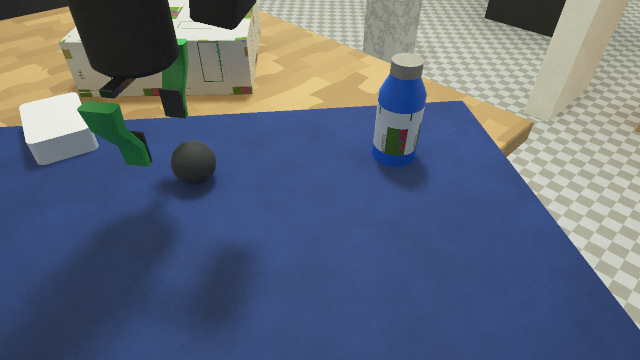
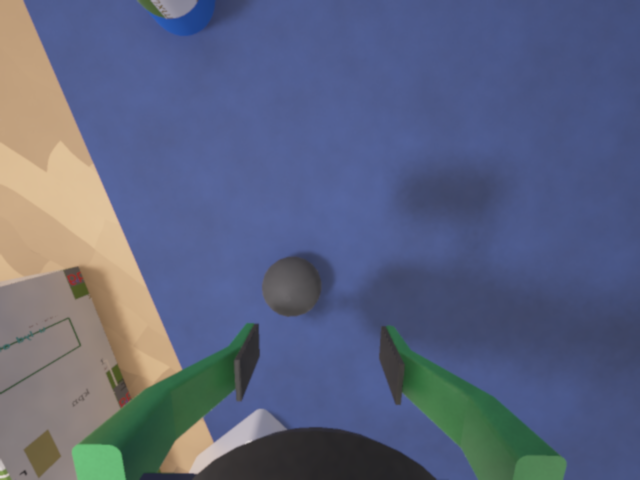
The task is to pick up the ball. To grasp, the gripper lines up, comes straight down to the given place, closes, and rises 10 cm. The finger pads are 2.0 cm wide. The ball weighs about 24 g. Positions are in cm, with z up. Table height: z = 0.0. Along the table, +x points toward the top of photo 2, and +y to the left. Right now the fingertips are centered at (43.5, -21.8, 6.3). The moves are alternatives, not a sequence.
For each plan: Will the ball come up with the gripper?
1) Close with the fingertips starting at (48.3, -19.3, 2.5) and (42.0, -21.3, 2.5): Yes
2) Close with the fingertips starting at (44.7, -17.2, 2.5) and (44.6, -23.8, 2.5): Yes
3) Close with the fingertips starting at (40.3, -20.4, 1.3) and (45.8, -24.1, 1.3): No
